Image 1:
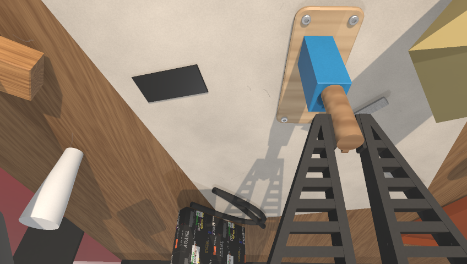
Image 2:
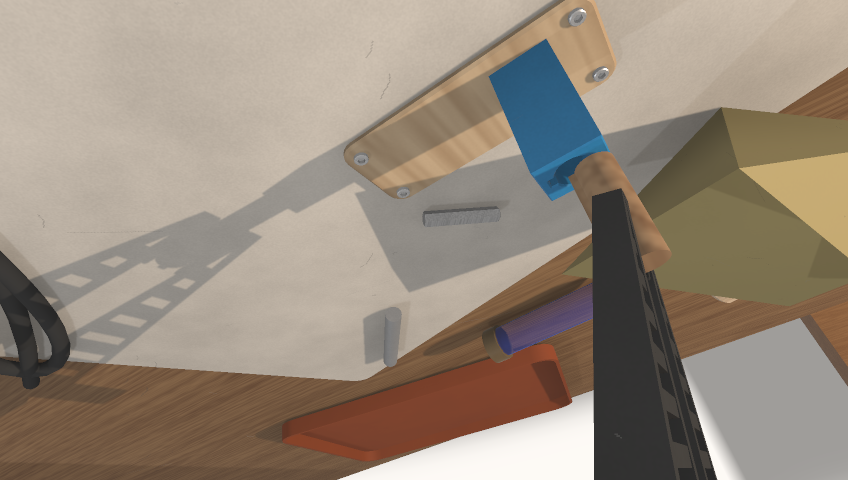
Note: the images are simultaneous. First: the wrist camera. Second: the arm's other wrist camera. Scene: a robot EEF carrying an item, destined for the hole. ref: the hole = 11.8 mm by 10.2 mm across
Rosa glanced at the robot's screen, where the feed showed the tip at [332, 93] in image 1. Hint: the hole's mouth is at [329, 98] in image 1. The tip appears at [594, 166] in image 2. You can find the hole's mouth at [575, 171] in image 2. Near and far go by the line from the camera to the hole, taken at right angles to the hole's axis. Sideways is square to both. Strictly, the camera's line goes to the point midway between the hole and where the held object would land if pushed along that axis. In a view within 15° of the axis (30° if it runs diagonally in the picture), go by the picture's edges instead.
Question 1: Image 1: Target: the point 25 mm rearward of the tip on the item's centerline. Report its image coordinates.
[348, 137]
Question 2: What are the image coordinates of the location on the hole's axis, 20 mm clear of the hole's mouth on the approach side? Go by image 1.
[339, 132]
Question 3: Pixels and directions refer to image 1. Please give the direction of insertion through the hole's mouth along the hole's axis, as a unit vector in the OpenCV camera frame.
[0.02, -0.77, 0.64]
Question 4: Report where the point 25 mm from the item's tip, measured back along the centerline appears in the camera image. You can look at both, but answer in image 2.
[642, 252]
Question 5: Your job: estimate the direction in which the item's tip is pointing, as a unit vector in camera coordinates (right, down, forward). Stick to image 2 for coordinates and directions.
[-0.21, -0.81, 0.54]
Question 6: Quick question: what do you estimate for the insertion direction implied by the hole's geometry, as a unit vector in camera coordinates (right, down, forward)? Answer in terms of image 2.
[-0.19, -0.81, 0.55]
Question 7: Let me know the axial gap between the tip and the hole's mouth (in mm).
1.2 mm
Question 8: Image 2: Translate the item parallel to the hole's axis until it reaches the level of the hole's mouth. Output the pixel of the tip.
[592, 162]
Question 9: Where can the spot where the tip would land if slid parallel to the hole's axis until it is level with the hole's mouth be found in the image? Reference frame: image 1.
[331, 91]
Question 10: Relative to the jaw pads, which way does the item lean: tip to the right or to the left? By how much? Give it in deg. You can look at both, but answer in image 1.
0°
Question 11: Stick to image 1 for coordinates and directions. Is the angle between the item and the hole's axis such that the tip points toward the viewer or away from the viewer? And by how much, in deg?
0°
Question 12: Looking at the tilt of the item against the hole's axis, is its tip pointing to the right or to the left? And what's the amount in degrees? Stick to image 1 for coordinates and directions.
left, 1°
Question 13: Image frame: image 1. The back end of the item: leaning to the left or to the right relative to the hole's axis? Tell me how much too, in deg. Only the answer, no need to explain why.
right, 1°
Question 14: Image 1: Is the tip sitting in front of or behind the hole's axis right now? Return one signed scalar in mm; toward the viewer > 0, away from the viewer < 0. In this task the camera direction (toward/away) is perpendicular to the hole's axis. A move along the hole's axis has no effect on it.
3.9
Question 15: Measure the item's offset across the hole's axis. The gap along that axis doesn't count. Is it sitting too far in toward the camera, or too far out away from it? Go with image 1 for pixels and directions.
Too far in toward the camera
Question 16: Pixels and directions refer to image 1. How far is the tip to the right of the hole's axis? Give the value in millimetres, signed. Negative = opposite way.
2.0
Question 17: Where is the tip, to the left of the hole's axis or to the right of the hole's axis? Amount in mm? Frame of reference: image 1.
right, 2.0 mm
